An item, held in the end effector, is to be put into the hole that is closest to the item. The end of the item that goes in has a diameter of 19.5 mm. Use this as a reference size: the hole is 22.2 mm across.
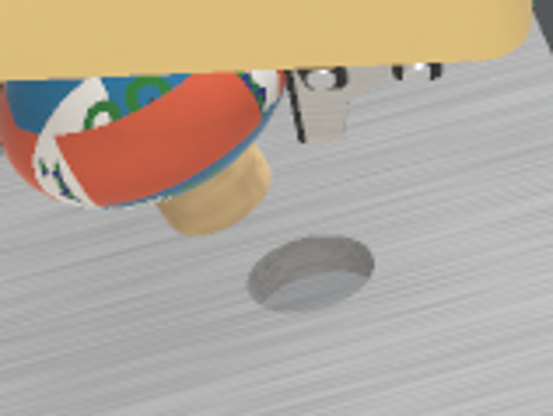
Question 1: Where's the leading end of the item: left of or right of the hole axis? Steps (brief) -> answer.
Leading end at [221, 198], hole at [310, 273]
Gap along the axis ≈ 18.4 mm
Pushed straight in, it lands at [245, 284]
Its miss has a component of 65.7 px left
Scale that way ≈ 5.86 px/mm
Offset = 65.7 / 5.86 = 11.2 mm
Answer: left

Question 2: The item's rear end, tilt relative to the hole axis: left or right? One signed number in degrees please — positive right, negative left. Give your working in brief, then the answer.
Leading end at [221, 198]
20 mm back along its center line: [164, 109]
If it were straight, that would be at [193, 100]
The difference has a component of 31.2 px left
At about 6.14 px/mm, that's 31.2 / 6.14 = 5.1 mm
Its rear end leans asin(5.1 / 20) = 15° that way, so its leading end points right
Answer: -15
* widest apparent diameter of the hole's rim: 129 px
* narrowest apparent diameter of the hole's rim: 73 px
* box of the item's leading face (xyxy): [172, 161, 270, 236]
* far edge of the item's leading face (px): [214, 170]
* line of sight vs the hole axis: 55 deg
